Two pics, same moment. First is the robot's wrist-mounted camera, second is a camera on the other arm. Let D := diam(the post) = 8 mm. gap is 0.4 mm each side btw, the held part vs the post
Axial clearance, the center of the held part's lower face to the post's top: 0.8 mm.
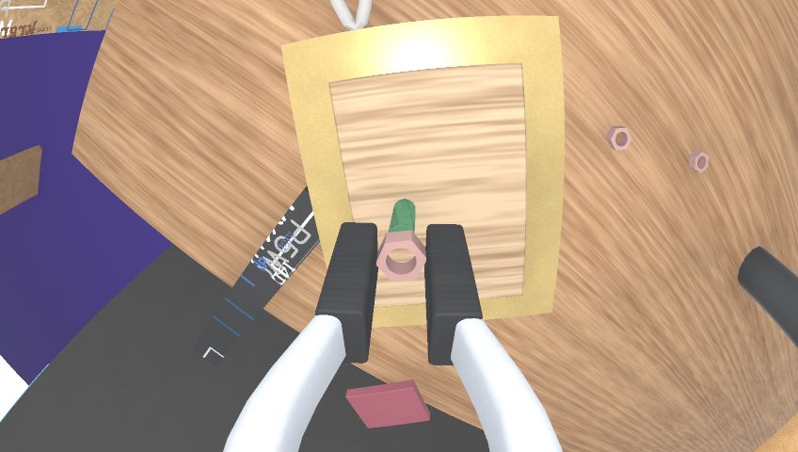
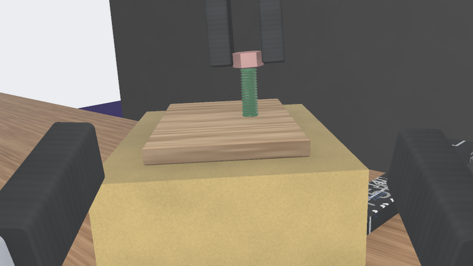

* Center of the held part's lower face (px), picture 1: [401, 250]
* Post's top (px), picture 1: [400, 237]
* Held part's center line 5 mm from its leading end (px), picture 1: [401, 258]
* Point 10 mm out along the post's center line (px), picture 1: [398, 253]
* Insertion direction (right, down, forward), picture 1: [0.07, -0.43, 0.90]
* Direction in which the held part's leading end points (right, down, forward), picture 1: [0.04, -0.43, 0.90]
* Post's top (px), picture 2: [248, 69]
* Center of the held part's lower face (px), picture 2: [248, 66]
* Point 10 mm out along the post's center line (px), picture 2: [247, 47]
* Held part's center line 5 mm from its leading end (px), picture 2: [247, 56]
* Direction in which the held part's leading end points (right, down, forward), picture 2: [0.08, 0.96, 0.25]
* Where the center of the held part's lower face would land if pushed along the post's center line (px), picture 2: [248, 68]
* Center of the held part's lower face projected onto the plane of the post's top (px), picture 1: [401, 248]

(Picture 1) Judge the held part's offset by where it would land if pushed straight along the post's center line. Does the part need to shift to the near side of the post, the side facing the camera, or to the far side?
near

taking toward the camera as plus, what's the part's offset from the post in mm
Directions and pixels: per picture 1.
-3.9 mm

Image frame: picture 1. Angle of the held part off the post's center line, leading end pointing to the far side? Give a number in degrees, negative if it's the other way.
0
